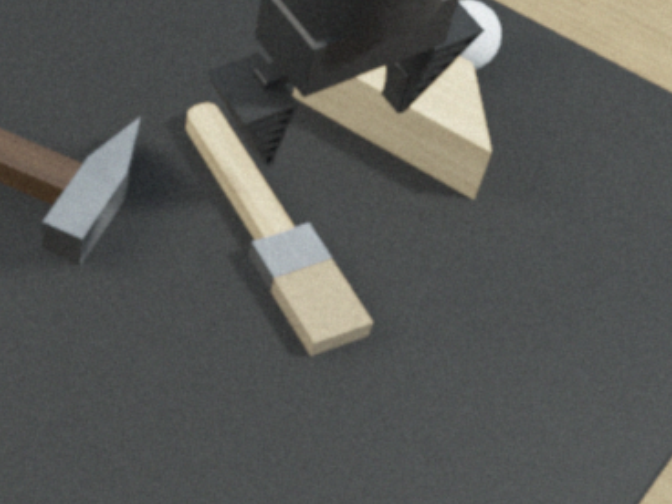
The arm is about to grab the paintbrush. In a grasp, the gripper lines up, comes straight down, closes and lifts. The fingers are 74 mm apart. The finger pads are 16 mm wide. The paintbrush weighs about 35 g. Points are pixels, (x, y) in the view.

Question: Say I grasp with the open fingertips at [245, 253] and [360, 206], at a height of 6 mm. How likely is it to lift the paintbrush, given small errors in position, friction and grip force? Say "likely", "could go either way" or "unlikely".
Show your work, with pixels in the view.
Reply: Way in: clear.
The fingers overlap it by 7 mm from their tips.
Width at the pads: 34 mm
Once gripped, the pads press on it head-on.
Weight: about 35 g
Center of mass: [276, 236], 4 mm horizontally from the middle of where it's gripped
The pads can hold that.
Answer: likely
